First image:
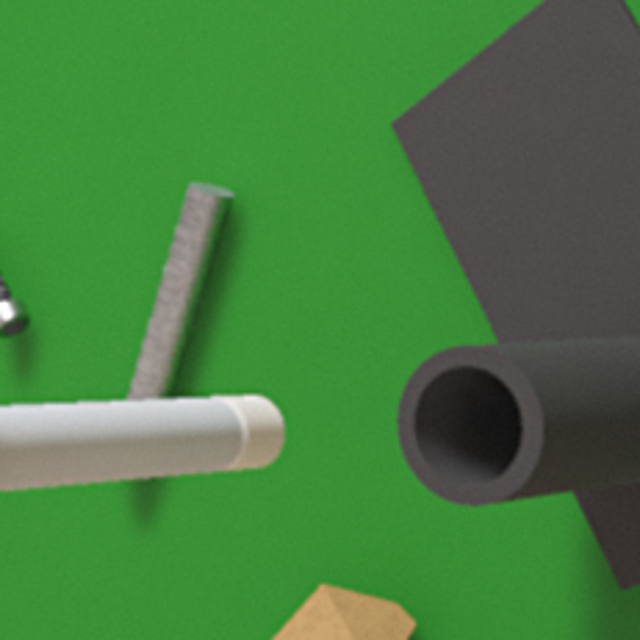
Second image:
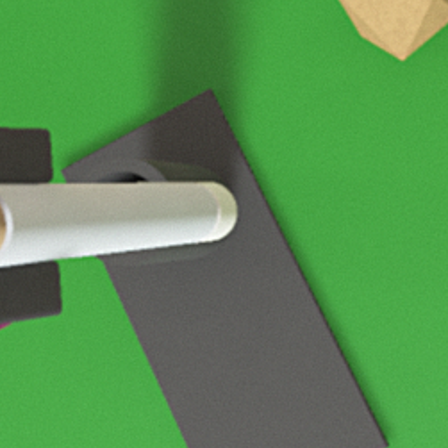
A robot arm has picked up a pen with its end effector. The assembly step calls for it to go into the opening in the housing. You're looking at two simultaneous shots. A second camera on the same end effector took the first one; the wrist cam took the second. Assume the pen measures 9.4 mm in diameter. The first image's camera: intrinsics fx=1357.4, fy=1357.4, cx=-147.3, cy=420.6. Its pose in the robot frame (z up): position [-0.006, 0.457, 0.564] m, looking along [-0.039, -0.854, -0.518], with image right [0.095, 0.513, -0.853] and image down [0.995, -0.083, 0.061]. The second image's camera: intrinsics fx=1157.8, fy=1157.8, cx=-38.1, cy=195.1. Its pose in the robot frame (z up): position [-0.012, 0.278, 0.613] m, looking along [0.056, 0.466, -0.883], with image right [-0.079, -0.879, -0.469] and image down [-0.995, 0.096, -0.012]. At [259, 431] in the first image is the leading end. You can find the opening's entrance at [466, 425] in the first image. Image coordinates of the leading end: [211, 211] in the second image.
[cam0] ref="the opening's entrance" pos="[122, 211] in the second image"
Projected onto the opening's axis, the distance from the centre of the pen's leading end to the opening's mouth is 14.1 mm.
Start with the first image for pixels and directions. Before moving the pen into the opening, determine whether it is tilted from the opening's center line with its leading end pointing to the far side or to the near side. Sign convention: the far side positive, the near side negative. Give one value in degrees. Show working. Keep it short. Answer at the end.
If it were straight, the pen would be seen about 42° from end-on
It's seen about 37° from end-on
Its rear end leans 42 - 37 = 5° to the near side, so its leading end points to the far side
Final answer: 5
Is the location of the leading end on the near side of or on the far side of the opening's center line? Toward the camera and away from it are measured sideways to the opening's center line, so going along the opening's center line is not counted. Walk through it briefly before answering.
The first image: leading end at [259, 431], opening at [466, 425]
The second image: leading end at [211, 211], opening at [122, 211]
Let g be the gap along the axis, d the offset away from the first image's camera, and s the offset downward in the first image
s ≈ -1.8 mm
In the first image it looks 25.0 mm out along the axis: 0.57 g + 0.82 d + 0.01 s = 25.0
In the second image it looks -14.6 mm out along the axis: 0.34 g - 0.93 d + 0.09 s = -14.6
Solving: g = 14.1 mm, d = 20.7 mm
Final answer: Far side
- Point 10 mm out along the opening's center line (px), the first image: [415, 431]
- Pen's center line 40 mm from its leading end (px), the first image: [40, 446]
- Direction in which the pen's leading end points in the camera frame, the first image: [0.81, -0.04, 0.59]
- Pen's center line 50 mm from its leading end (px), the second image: [71, 220]
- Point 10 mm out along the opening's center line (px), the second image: [102, 211]
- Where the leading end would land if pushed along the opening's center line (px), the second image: [233, 211]
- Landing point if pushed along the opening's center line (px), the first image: [330, 425]
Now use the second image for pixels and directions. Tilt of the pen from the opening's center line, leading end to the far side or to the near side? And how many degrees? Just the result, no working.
Near side, 5 deg
